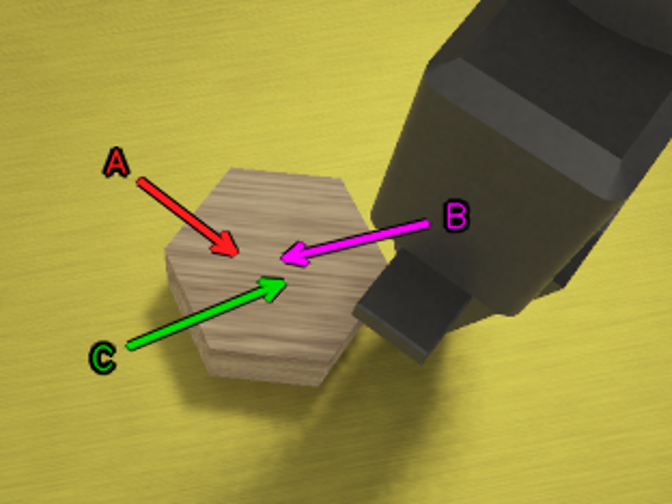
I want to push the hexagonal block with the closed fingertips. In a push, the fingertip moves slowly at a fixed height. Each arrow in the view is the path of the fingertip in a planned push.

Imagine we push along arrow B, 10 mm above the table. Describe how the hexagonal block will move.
It slides, and turns counterclockwise by about 25° (seen from above).
